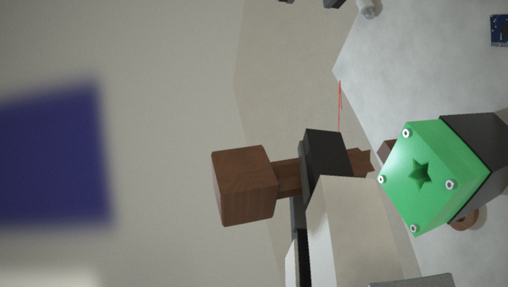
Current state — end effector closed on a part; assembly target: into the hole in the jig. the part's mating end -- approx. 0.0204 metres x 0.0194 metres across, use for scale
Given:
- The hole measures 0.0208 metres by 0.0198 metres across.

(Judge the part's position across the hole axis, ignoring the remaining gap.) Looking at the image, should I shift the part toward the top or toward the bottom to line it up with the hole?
Shift it toward the bottom of the image.

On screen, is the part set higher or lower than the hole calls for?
higher

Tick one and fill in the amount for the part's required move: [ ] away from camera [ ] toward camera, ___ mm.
Toward camera, 5.3 mm

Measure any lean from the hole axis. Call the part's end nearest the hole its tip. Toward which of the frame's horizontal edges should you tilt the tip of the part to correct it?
Toward the bottom edge

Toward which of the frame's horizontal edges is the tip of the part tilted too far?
Toward the top edge
